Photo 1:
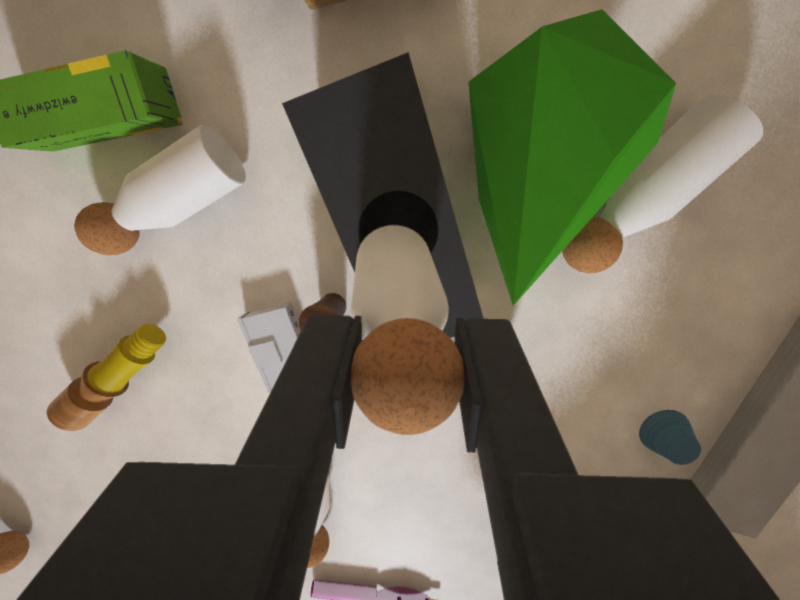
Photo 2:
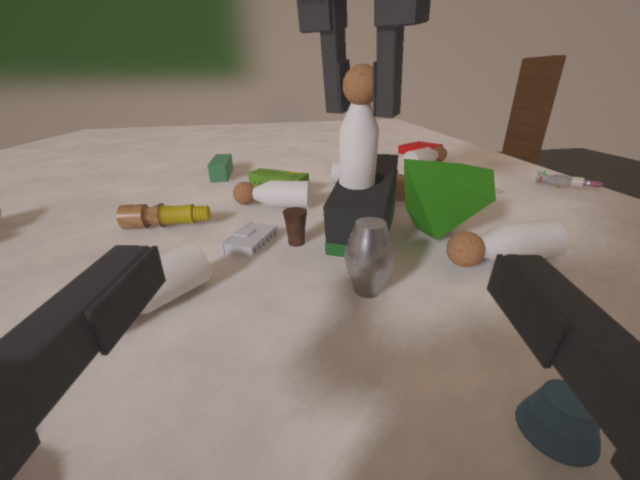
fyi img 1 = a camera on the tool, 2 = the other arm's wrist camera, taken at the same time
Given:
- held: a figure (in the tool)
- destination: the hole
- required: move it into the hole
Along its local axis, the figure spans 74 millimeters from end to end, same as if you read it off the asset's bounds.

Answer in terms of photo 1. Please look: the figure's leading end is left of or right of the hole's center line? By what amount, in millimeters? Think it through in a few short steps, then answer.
Leading end at [393, 261], hole at [398, 231]
Gap along the axis ≈ 0.9 mm
Pushed straight in, it lands at [393, 260]
Its miss has a component of 3.7 px left
Scale that way ≈ 2.96 px/mm
Offset = 3.7 / 2.96 = 1.2 mm
So: 1.2 mm left
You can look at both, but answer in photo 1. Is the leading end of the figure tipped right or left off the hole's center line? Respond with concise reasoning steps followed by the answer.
Leading end at [393, 261]
50 mm back along its center line: [403, 339]
If it were straight, that would be at [389, 339]
The difference has a component of 13.6 px right
At about 4.39 px/mm, that's 13.6 / 4.39 = 3.1 mm
Its tail end leans asin(3.1 / 50) = 4° that way, so its leading end points left
So: left
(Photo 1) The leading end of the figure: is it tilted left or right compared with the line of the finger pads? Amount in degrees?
5° left
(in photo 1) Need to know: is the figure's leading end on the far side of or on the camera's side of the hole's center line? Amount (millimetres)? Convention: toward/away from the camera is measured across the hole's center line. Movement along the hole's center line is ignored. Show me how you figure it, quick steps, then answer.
Photo 1: leading end at [393, 261], hole at [398, 231]
Photo 2: leading end at [356, 181], hole at [365, 177]
Let g be the gap along the axis, d the offset away from photo 1's camera, and s the offset to the right in photo 1
s ≈ -1.2 mm
In photo 1 it looks 9.9 mm out along the axis: 0.29 g + 0.96 d + 0.02 s = 9.9
In photo 2 it looks -2.6 mm out along the axis: 0.9 g - 0.37 d - 0.22 s = -2.6
Solving: g = 0.9 mm, d = 10.1 mm
So: 10.1 mm to the far side
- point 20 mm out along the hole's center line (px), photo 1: [397, 251]
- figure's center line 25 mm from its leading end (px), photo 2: [358, 147]
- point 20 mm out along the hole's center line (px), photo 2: [366, 151]
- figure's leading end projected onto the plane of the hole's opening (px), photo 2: [356, 182]
